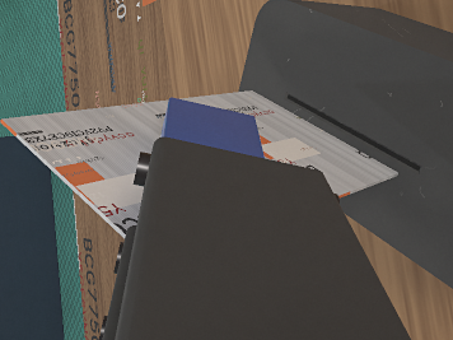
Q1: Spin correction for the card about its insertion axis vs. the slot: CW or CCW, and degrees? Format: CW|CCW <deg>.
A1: CCW 3
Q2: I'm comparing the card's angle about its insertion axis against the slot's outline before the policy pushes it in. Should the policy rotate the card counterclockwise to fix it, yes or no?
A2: Yes.
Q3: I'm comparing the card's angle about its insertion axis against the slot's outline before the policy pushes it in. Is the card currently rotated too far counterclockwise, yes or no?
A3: No.
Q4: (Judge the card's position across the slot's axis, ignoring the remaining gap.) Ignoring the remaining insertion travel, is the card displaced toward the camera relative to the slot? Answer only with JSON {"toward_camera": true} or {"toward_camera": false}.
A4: {"toward_camera": true}
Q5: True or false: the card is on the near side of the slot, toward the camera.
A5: True
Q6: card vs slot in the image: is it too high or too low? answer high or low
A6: high
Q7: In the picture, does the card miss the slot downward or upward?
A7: It misses upward in the picture.
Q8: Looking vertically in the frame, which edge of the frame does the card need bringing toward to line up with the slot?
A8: The bottom edge
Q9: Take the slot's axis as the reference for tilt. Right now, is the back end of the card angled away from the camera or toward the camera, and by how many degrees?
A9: Toward the camera, 9 degrees
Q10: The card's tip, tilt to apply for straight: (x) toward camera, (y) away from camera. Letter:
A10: x
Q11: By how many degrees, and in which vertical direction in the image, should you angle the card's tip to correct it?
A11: 4° down
